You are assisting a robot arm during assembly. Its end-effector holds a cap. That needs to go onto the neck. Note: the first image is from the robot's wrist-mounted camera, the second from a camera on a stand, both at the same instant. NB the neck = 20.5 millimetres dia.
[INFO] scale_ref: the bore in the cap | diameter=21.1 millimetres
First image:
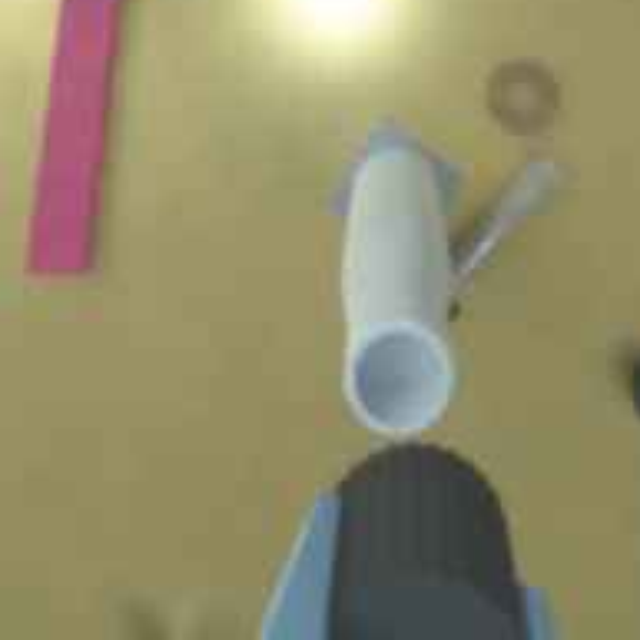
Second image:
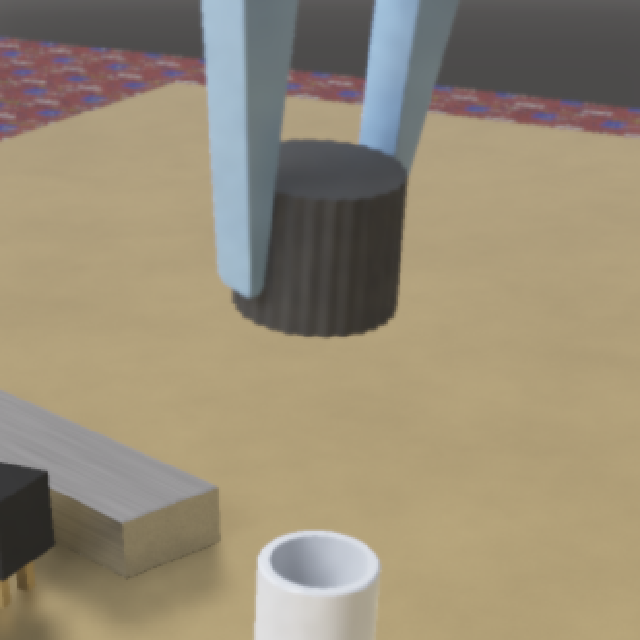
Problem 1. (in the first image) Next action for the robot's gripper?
Shift the cap 1.4 mm to the left and 3.6 mm away from the viewer. Then slide it straight on.
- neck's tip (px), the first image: [399, 378]
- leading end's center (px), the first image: [413, 542]
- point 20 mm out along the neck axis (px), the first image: [400, 449]
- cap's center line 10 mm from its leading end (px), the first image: [415, 607]
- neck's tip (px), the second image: [319, 561]
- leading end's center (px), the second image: [314, 302]
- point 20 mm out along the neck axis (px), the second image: [325, 454]
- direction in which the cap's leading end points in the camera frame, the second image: [-0.07, 0.82, 0.56]
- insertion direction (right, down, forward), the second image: [-0.07, 0.83, 0.55]
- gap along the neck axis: 44.7 mm
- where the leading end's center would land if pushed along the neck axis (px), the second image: [301, 553]
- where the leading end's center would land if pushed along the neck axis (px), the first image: [406, 358]
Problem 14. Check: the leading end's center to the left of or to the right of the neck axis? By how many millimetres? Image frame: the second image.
left, 3.1 mm
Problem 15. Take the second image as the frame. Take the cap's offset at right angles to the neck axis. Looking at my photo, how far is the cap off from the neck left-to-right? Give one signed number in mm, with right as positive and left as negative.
-3.1 mm
